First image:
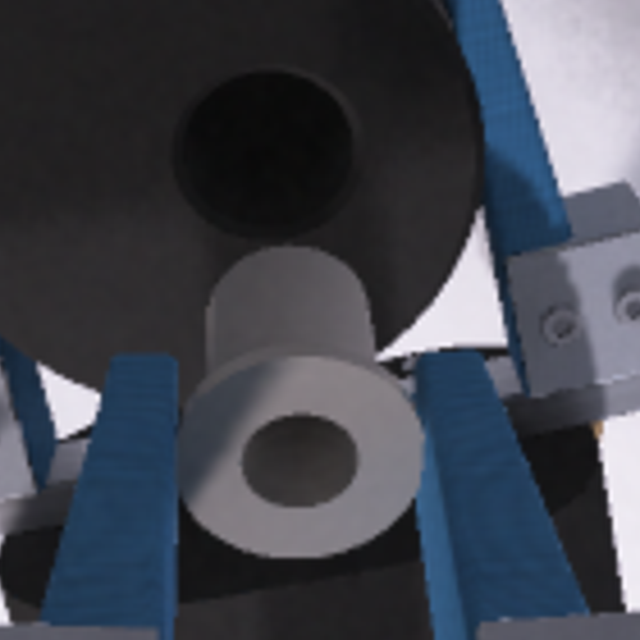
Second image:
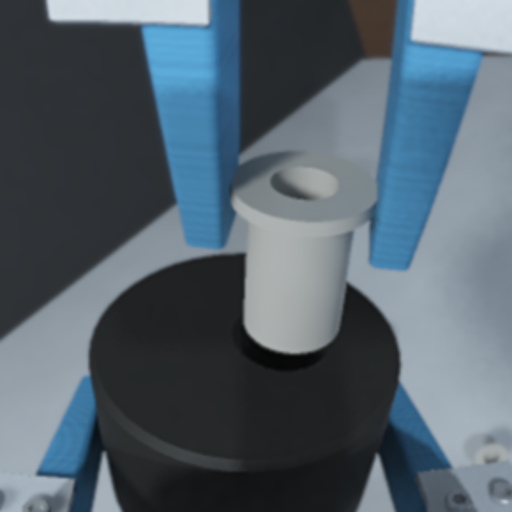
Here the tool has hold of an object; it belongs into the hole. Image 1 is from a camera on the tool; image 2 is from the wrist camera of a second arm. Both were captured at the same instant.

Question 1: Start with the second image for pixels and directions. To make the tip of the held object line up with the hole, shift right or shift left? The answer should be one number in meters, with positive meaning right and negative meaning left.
-0.0010

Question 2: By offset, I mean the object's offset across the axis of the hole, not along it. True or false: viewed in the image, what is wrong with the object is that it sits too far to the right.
True

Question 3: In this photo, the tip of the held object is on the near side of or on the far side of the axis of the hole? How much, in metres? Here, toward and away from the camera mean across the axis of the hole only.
Near side, 0.0103 m

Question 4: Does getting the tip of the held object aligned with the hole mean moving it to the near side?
No
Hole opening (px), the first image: (268, 154)
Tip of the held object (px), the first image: (288, 315)
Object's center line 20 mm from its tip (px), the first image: (298, 441)
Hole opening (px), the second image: (284, 334)
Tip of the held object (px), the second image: (291, 319)
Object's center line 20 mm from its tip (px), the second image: (303, 202)
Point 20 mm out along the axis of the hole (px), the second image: (293, 238)
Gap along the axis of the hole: 0.0124 m
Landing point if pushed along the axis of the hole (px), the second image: (285, 377)
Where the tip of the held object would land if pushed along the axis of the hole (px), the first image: (283, 252)
